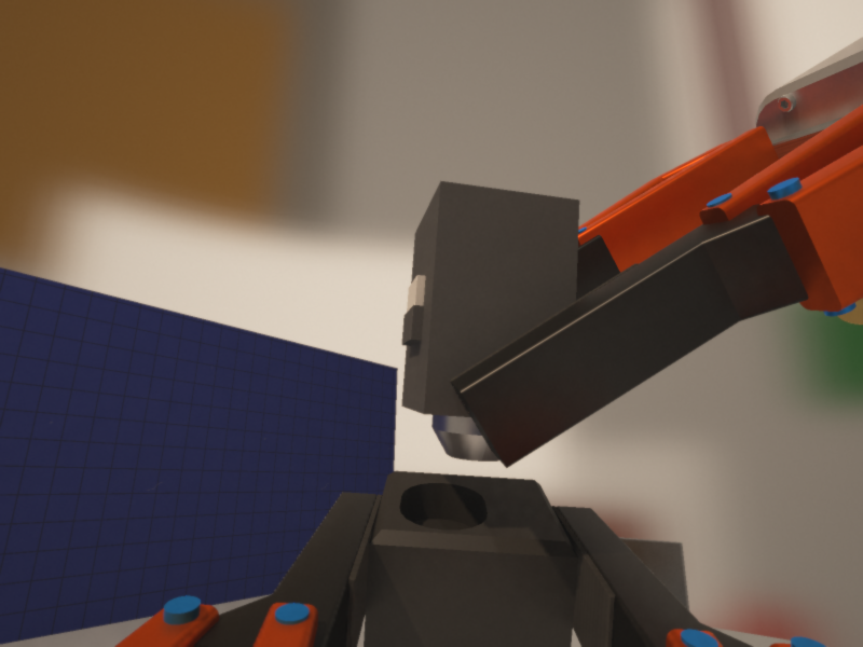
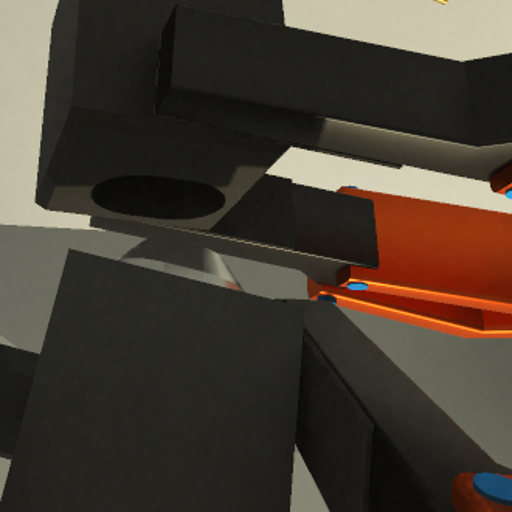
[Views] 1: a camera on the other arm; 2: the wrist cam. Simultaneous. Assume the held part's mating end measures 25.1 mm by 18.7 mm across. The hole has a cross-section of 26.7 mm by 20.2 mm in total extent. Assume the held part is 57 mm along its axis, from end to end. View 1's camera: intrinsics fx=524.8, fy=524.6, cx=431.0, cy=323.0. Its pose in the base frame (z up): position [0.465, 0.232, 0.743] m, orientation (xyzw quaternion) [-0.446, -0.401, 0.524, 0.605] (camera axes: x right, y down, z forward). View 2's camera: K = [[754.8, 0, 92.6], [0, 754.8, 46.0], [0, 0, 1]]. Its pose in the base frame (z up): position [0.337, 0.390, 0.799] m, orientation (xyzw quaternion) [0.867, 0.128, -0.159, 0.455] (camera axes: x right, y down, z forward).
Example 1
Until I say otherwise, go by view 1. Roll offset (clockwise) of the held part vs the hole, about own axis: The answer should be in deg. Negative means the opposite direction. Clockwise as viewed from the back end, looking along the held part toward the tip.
-10
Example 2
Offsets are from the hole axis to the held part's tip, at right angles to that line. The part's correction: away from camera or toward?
Away from the camera.
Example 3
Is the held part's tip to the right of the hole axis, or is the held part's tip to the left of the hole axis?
right
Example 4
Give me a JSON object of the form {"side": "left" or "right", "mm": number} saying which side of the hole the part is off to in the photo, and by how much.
{"side": "right", "mm": 6}
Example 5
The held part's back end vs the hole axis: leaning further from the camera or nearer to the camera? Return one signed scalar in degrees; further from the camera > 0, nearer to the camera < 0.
+11
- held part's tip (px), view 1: (472, 456)
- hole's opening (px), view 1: (443, 504)
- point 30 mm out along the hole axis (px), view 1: (451, 378)
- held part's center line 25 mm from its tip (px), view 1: (479, 348)
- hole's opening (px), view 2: (157, 198)
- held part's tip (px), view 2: (182, 254)
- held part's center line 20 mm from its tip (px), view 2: (162, 368)
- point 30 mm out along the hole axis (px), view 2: (157, 360)
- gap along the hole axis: 13 mm
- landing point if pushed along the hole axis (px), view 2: (180, 189)
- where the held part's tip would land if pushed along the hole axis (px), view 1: (468, 510)
